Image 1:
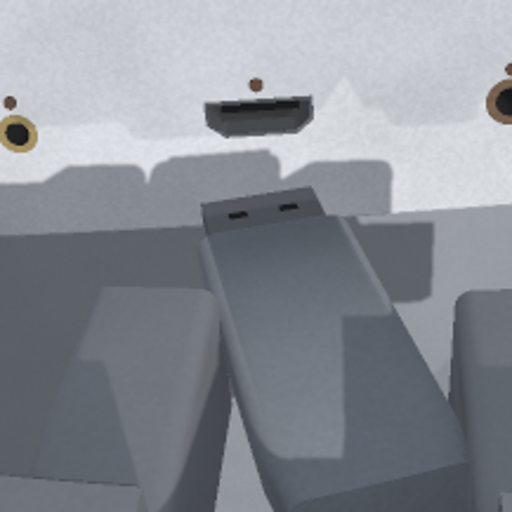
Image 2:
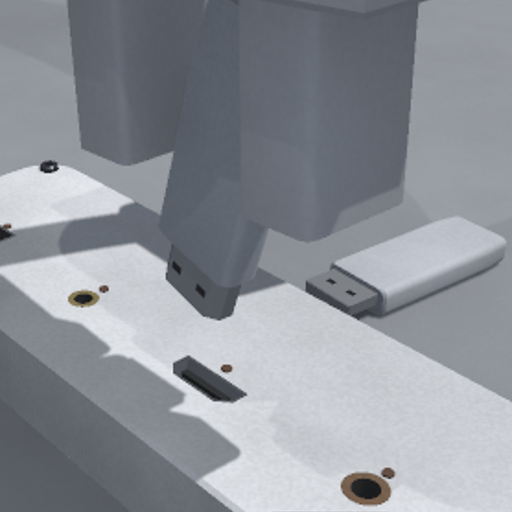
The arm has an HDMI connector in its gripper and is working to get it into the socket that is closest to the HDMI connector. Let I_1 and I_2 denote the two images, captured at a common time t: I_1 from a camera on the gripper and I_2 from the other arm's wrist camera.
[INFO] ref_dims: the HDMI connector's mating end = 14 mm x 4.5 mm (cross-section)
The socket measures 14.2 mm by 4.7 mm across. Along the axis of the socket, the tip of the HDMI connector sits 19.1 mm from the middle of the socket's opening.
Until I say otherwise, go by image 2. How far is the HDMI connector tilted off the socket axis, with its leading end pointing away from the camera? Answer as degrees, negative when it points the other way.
9.8
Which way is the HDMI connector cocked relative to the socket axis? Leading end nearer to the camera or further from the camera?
Further
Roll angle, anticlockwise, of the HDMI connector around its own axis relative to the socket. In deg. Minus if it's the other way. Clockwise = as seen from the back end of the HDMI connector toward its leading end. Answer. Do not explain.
-1.9
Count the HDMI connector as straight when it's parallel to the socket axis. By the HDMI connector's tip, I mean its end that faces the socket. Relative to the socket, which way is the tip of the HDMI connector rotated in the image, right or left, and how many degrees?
Left, 9.8 degrees
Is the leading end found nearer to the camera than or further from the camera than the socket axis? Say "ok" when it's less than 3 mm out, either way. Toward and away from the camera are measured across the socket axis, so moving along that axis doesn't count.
ok
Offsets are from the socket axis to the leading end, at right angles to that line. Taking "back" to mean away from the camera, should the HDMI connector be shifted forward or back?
back
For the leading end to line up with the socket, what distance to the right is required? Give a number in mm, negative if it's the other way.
2.2
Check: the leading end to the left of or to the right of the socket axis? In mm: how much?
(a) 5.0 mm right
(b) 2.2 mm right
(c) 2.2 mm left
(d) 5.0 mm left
c
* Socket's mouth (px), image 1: [259, 117]
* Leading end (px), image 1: [257, 209]
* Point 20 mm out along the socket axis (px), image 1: [253, 192]
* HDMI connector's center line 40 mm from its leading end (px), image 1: [349, 428]
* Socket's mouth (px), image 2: [205, 380]
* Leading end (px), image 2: [194, 294]
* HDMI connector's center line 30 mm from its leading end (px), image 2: [233, 139]
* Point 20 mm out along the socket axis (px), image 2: [208, 283]
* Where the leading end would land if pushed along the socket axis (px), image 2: [192, 387]
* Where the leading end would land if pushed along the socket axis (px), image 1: [262, 136]
